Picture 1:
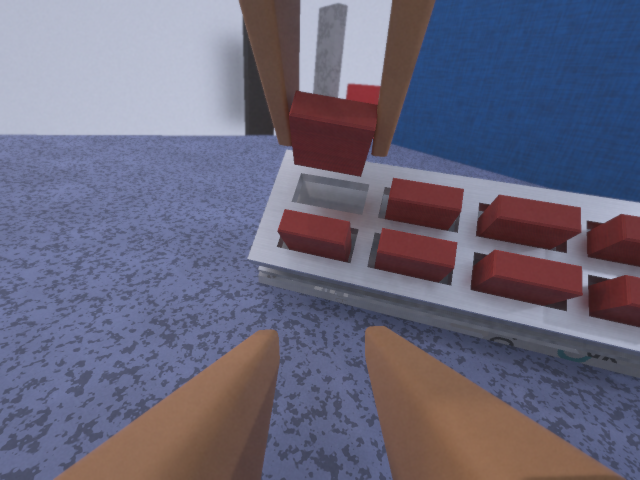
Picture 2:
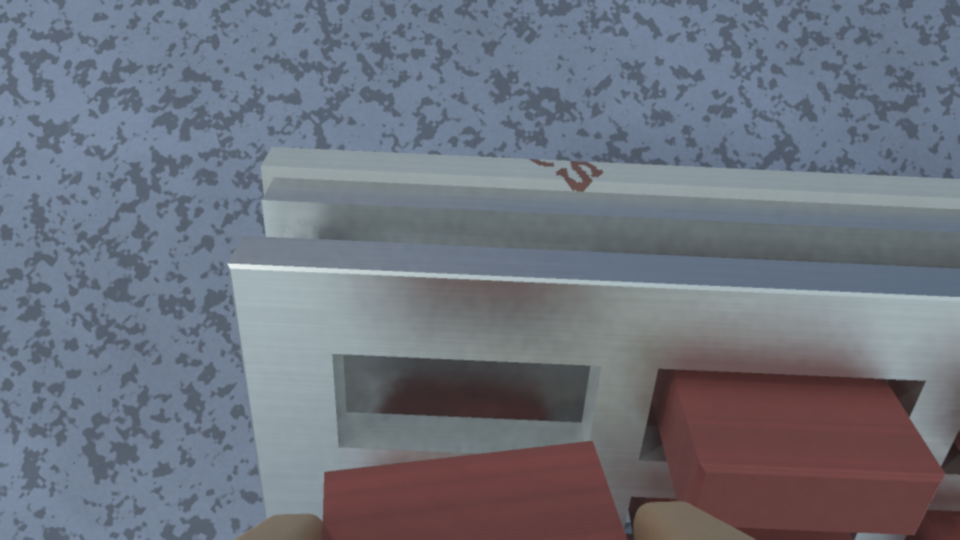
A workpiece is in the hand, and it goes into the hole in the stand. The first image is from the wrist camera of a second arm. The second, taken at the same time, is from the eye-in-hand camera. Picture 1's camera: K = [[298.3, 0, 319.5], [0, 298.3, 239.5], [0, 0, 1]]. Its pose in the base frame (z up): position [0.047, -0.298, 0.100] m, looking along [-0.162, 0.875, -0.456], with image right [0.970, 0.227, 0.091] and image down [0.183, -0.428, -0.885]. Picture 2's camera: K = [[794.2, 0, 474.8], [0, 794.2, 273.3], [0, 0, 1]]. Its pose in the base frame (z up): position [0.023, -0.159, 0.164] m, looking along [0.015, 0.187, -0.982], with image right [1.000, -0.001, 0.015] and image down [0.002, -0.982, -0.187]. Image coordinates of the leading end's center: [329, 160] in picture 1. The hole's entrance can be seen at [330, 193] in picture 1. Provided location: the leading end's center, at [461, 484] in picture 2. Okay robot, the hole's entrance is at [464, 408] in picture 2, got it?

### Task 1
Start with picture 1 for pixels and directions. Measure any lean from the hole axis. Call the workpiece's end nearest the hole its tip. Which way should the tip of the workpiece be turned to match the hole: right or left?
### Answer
Right
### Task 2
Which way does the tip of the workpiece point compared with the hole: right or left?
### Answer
Left
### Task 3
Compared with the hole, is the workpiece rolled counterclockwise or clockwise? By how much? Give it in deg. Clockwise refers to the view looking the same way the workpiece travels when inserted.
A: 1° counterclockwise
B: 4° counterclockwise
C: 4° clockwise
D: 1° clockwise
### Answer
B
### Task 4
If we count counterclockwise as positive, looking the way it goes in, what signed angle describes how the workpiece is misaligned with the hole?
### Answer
4°
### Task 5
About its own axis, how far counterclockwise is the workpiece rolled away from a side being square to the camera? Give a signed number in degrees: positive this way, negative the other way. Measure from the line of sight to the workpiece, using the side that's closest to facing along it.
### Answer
-6
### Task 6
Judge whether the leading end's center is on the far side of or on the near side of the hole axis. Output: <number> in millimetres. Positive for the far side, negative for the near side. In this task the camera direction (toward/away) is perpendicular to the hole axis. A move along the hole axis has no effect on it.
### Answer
+5.1
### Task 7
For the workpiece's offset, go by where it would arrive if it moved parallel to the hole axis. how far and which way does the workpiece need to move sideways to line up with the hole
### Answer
2.1 mm left
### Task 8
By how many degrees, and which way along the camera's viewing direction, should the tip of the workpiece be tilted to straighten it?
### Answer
5° toward the camera
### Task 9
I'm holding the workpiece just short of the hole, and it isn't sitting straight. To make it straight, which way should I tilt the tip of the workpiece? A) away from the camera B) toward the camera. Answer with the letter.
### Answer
B
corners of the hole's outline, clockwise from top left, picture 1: [301, 173], [369, 184], [362, 214], [291, 201]
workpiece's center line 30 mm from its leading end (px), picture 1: [334, 113]
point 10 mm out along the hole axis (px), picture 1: [328, 182]
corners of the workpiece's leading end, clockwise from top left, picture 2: [332, 470], [584, 441], [579, 497], [342, 526]
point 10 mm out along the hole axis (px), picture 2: [462, 461]
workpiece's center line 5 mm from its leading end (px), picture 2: [466, 520]
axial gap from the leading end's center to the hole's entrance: 19.0 mm
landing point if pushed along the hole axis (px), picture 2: [466, 377]
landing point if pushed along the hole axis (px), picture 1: [333, 183]
